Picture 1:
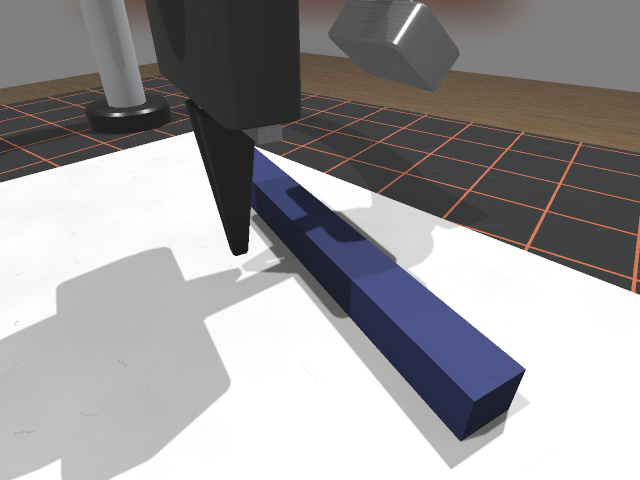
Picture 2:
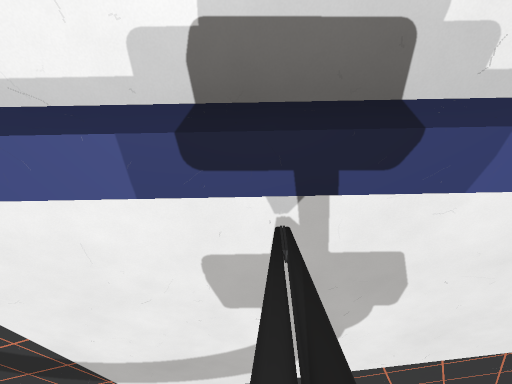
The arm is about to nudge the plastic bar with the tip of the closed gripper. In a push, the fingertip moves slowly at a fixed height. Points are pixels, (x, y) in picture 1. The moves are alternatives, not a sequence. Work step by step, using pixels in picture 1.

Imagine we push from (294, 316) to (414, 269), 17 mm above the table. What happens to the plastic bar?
Center of mass: (314, 234)
Looking along the push, its line passes 60 mm right of the center of mass.
Pushing on the right turns it counterclockwise.
Answer: It slides, and turns counterclockwise by about 15° (seen from above).

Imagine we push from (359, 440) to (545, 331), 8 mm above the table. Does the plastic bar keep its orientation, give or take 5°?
Center of mass: (314, 234)
Looking along the push, its line passes 116 mm right of the center of mass.
Pushing on the right turns it counterclockwise.
Answer: No
